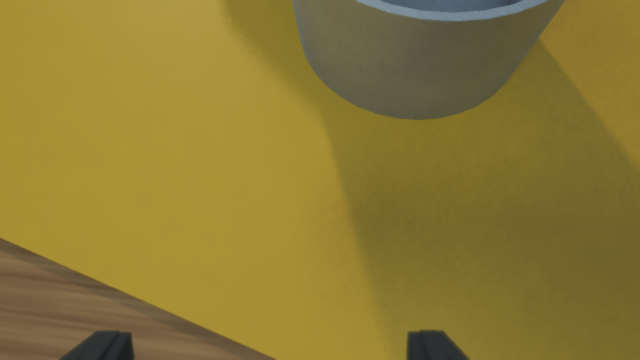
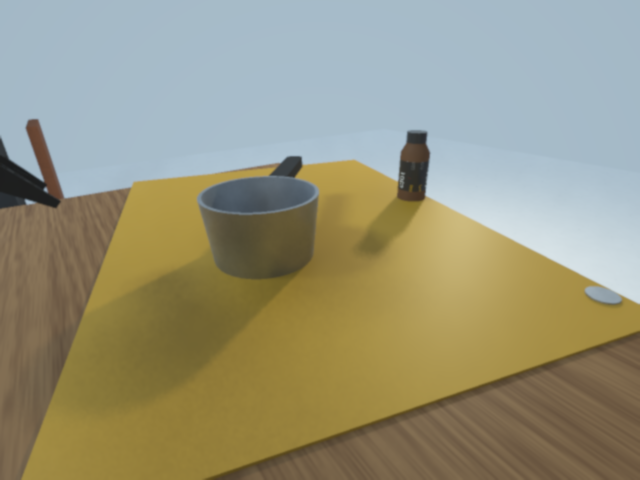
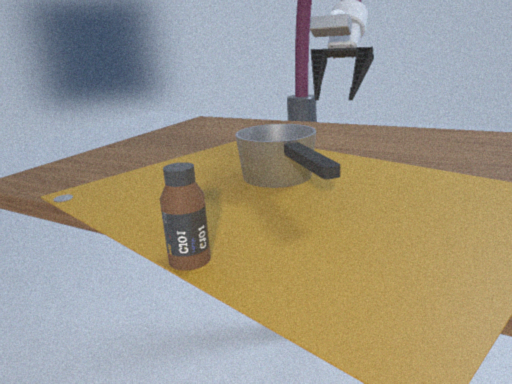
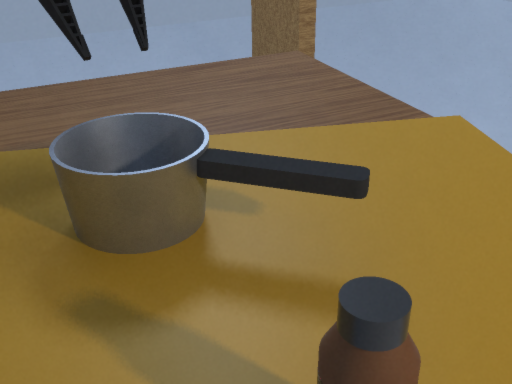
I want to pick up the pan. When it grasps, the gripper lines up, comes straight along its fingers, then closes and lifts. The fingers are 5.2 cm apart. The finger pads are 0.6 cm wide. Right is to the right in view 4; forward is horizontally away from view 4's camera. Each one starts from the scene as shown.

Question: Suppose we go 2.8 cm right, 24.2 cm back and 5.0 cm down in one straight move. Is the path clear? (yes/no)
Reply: no

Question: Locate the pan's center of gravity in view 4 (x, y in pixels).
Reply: [146, 188]

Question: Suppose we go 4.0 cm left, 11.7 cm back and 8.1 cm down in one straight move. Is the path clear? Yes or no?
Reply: Yes

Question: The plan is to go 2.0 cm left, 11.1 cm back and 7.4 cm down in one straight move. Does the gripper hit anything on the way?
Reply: No
